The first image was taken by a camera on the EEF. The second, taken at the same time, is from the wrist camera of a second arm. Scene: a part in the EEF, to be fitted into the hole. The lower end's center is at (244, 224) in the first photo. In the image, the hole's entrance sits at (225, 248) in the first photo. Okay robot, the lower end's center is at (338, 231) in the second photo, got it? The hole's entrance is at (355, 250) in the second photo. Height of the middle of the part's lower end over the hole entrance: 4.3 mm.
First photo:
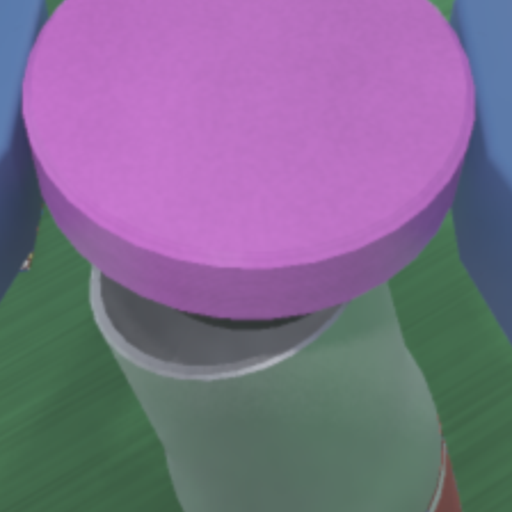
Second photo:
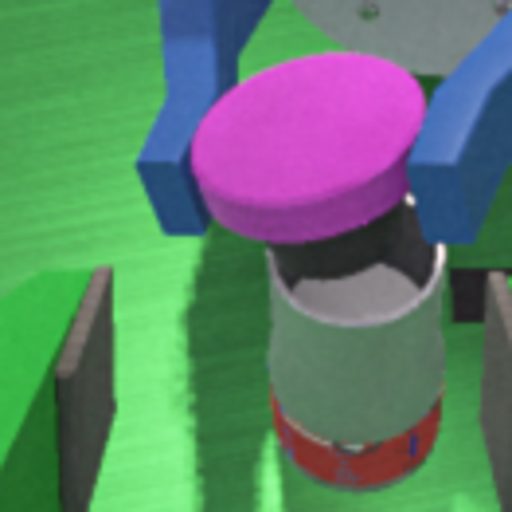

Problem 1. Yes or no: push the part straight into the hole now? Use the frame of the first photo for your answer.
No. Tilt the part's top 12° left and 13° farther from the camera, pivoting on its lower end. Move the part 3 mm left and 2 mm farther from the camera. Then push it straight in.
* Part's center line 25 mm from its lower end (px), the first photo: (246, 86)
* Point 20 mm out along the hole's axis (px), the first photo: (179, 132)
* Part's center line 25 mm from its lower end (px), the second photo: (308, 135)
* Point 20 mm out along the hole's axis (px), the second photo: (355, 188)
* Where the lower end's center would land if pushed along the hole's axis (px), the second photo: (339, 244)
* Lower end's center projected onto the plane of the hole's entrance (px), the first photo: (253, 247)
